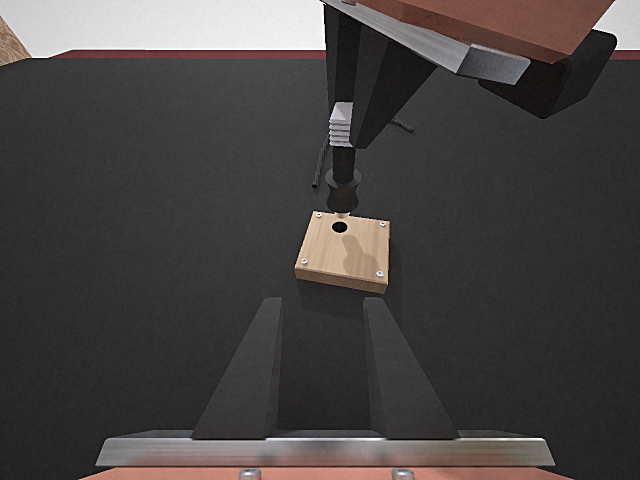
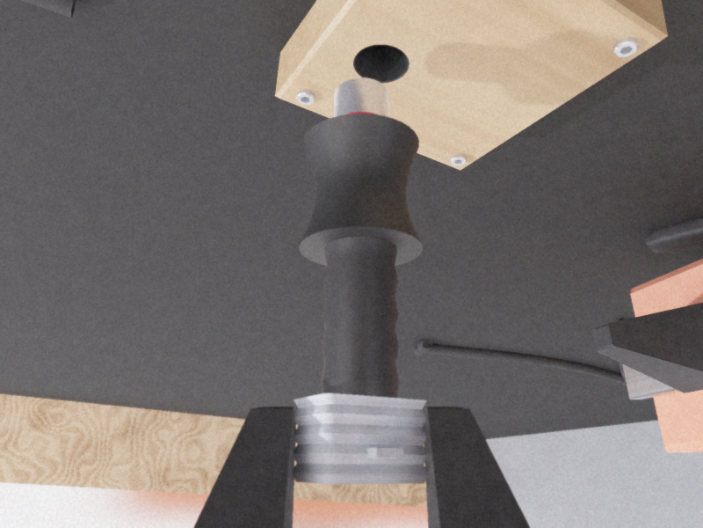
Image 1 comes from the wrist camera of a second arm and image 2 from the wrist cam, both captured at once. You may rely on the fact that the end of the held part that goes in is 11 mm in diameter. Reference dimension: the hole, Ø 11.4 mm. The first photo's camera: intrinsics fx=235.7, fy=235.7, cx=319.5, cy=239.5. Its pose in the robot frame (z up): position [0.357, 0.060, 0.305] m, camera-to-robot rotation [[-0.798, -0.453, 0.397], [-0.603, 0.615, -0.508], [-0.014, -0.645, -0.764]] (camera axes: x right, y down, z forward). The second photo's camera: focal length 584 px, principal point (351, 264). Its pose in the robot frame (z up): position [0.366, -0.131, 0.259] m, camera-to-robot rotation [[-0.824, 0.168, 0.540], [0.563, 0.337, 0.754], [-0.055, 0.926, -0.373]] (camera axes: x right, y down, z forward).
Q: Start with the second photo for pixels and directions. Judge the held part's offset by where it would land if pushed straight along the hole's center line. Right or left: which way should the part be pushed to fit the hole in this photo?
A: It should be pushed to the right.
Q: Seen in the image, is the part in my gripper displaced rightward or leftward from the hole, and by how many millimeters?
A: Leftward, 4 mm
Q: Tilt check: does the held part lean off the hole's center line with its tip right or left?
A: Left
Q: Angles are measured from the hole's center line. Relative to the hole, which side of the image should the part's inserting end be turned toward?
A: Right
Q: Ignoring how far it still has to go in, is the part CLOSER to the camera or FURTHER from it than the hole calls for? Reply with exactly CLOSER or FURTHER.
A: CLOSER
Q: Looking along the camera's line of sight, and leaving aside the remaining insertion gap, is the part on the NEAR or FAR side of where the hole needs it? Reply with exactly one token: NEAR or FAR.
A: NEAR
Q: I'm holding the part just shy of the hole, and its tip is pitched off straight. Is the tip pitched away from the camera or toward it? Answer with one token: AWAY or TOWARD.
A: TOWARD
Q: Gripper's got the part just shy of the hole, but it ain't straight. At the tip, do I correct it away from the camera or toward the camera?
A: Away
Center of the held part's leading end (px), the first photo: (341, 213)
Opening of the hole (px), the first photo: (339, 227)
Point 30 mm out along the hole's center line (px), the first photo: (342, 196)
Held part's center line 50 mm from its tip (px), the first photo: (343, 153)
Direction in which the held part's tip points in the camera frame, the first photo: [0.05, 0.60, 0.80]
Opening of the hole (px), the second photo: (381, 64)
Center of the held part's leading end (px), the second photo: (361, 93)
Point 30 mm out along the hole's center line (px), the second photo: (375, 187)
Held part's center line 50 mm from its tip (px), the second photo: (360, 336)
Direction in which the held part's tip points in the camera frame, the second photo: [0.01, -0.95, 0.32]
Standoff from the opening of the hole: 10 mm
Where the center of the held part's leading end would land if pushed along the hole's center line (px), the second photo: (363, 54)
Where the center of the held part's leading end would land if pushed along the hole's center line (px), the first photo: (341, 222)
